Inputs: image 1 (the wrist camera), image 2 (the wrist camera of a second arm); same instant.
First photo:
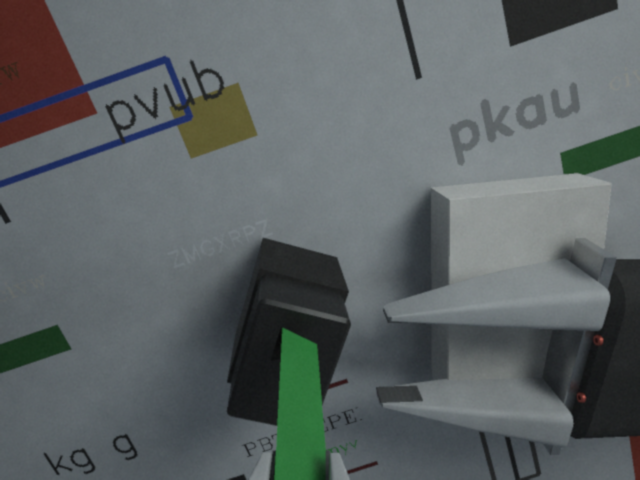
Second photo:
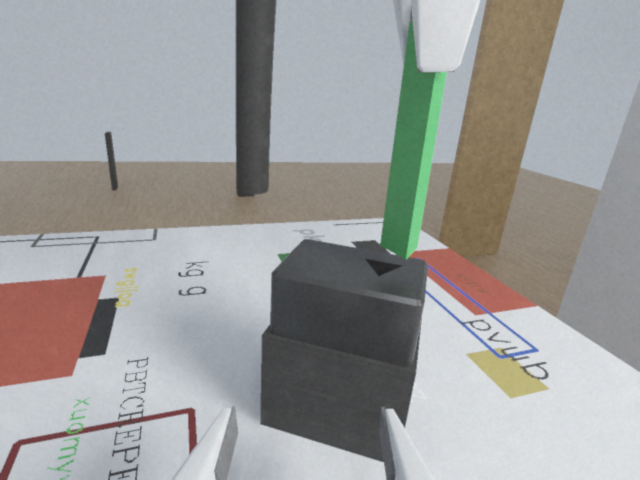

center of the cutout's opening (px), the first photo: (286, 346)
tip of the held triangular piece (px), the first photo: (294, 344)
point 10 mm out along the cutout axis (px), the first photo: (286, 359)
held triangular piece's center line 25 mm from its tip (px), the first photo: (294, 382)
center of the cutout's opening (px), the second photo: (382, 266)
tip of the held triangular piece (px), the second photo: (400, 250)
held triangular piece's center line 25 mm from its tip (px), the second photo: (410, 188)
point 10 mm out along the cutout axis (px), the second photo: (385, 243)
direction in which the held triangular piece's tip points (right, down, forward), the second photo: [-0.07, 0.94, 0.35]
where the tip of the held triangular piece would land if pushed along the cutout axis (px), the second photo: (397, 270)
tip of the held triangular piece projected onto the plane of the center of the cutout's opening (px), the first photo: (293, 334)
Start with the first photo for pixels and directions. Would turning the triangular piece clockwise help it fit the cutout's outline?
Yes.
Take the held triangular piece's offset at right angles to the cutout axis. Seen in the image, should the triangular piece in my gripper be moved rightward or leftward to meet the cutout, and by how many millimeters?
Leftward, 3.2 mm
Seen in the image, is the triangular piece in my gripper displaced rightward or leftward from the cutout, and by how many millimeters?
Rightward, 3.2 mm
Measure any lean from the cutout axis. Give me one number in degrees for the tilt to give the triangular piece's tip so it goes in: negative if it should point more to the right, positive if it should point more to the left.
+1.8°
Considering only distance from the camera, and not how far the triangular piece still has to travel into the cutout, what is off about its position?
It is too close to the camera
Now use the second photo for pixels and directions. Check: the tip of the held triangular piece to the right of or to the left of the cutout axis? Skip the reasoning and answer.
right
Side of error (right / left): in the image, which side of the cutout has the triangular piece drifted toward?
Right
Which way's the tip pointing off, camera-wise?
Toward the camera.
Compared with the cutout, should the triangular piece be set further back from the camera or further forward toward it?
Further back
